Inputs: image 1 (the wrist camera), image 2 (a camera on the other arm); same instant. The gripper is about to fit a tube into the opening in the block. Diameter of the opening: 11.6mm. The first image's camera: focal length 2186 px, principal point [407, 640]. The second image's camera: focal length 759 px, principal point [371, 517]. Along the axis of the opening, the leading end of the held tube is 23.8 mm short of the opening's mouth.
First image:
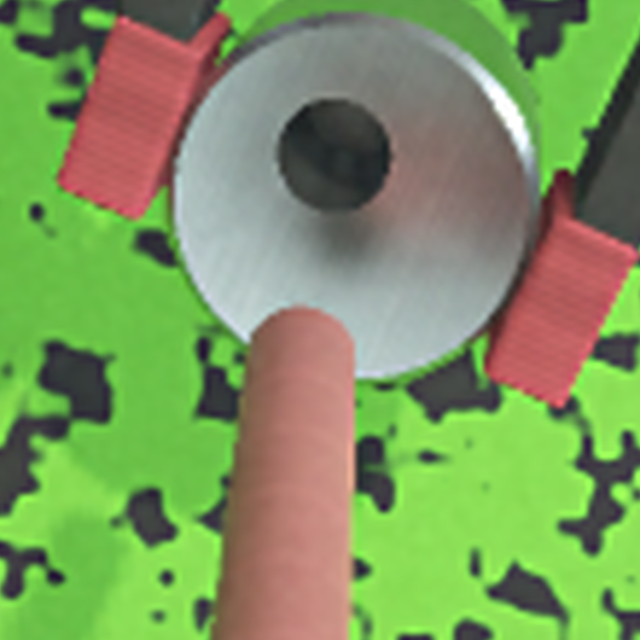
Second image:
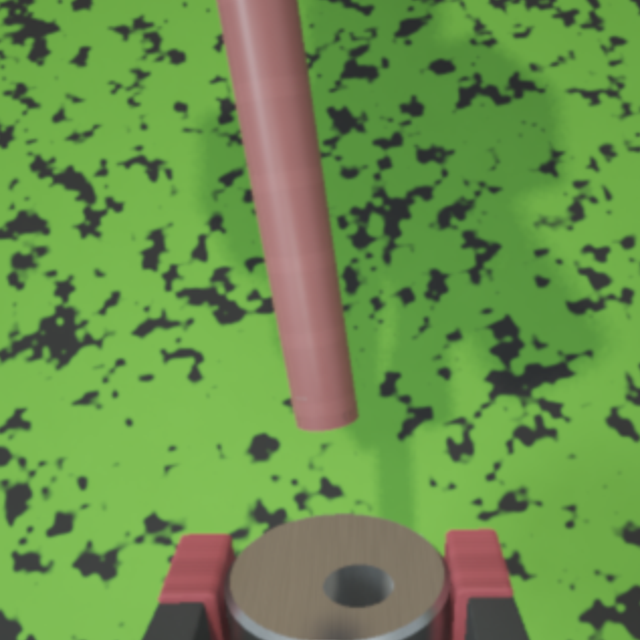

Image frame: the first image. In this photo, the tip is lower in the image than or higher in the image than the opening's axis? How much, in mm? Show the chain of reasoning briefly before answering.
Tip at [300, 357], opening at [334, 156]
Gap along the axis ≈ 23.8 mm
Pushed straight in, it lands at [324, 292]
Its miss has a component of 136.0 px toward the bottom of the picture
Scale that way ≈ 9.75 px/mm
Offset = 136.0 / 9.75 = 13.9 mm
So: Lower, 13.9 mm

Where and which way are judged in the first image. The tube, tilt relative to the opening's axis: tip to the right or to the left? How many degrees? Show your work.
Tip at [300, 357]
30 mm back along its center line: [289, 509]
If it were straight, that would be at [262, 463]
The difference has a component of 25.0 px to the right
At about 12.29 px/mm, that's 25.0 / 12.29 = 2.0 mm
Its rear end leans asin(2.0 / 30) = 4° that way, so its tip points to the left
So: Left, 4°

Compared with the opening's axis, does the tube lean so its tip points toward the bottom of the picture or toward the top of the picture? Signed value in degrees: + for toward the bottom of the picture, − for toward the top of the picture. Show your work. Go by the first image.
Tip at [300, 357]
30 mm back along its center line: [289, 509]
If it were straight, that would be at [262, 463]
The difference has a component of 47.0 px toward the bottom of the picture
At about 11.66 px/mm, that's 47.0 / 11.66 = 4.0 mm
Its rear end leans asin(4.0 / 30) = 8° that way, so its tip points toward the top of the picture
So: -8

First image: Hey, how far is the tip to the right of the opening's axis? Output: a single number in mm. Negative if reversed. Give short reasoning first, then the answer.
Tip at [300, 357], opening at [334, 156]
Gap along the axis ≈ 23.8 mm
Pushed straight in, it lands at [324, 292]
Its miss has a component of 11.5 px to the left
Scale that way ≈ 9.79 px/mm
Offset = 11.5 / 9.79 = 1.2 mm
So: -1.2
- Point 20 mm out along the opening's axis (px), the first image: [315, 199]
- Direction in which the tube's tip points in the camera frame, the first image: [-0.01, -0.52, 0.85]
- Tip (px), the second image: [327, 419]
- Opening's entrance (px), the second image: [358, 585]
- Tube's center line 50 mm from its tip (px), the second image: [268, 65]
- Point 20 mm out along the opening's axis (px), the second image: [355, 480]
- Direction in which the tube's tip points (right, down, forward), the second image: [0.13, 0.88, 0.46]
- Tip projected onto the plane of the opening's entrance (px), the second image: [333, 540]

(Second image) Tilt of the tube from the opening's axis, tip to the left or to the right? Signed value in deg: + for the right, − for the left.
6

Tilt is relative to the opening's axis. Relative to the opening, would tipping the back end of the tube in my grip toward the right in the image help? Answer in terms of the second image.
Yes
